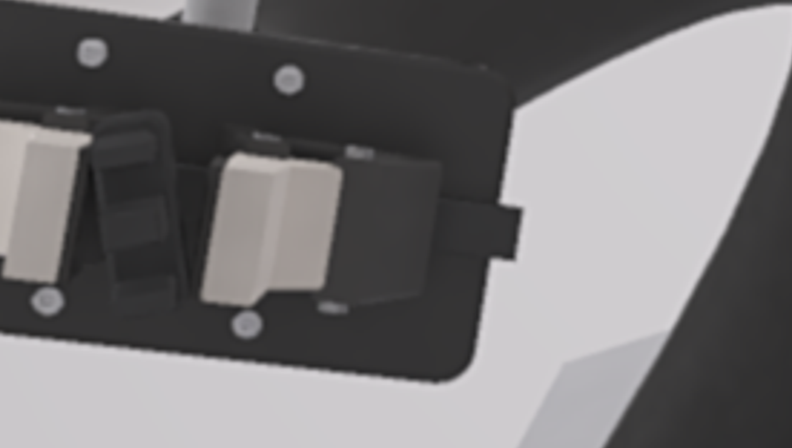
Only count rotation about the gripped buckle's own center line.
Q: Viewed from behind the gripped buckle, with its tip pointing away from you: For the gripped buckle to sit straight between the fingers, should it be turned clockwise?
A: No

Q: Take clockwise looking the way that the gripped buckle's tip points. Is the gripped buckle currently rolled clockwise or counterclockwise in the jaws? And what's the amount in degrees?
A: Clockwise, 17°

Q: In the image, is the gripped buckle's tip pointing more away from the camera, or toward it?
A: Toward

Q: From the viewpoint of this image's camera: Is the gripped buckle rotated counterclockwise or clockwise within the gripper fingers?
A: Counterclockwise

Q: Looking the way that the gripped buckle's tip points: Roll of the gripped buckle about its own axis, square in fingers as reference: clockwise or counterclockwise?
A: Clockwise
